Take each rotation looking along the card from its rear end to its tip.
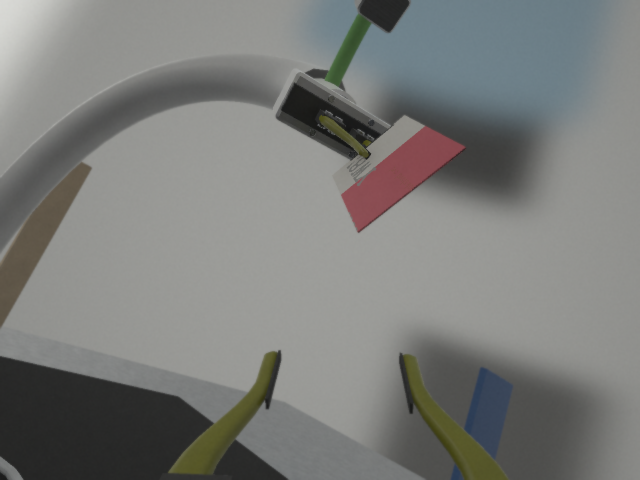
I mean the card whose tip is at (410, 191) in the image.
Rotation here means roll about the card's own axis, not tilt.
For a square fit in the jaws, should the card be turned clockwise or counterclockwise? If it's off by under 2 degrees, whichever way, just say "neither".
Clockwise
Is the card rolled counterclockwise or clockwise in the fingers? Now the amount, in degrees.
Counterclockwise, 20 degrees
